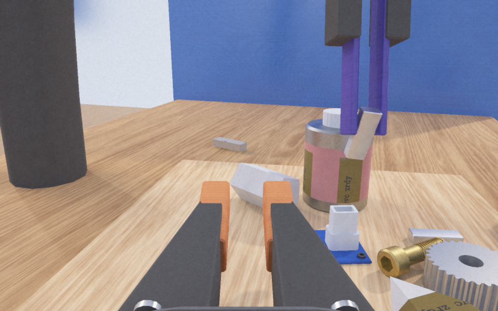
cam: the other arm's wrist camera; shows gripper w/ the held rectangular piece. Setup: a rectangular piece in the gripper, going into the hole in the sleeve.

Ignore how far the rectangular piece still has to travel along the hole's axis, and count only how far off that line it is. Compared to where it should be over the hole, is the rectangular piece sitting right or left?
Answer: right

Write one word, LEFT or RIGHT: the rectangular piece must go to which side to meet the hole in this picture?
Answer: LEFT

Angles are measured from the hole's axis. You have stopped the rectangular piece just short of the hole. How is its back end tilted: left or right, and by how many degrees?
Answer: Right, 14°

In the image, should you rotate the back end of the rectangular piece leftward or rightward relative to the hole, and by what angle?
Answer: Leftward, 14°

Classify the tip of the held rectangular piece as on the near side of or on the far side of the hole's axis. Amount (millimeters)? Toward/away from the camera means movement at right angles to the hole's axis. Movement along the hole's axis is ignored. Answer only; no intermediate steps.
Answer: far side, 2 mm

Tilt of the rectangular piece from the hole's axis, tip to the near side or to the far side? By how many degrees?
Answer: far side, 13°

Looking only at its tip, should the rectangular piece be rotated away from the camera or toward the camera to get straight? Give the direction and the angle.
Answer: Toward the camera, 13°
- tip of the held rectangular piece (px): [353, 156]
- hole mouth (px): [344, 208]
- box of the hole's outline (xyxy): [333, 206, 355, 211]
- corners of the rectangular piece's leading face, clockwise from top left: [344, 152], [360, 154], [363, 160], [346, 158]
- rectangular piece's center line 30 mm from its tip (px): [368, 117]
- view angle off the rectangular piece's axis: 62°
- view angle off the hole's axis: 66°
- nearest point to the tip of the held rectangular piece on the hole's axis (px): [348, 156]
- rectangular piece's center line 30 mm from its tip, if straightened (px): [357, 112]
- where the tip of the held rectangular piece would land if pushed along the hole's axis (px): [349, 208]
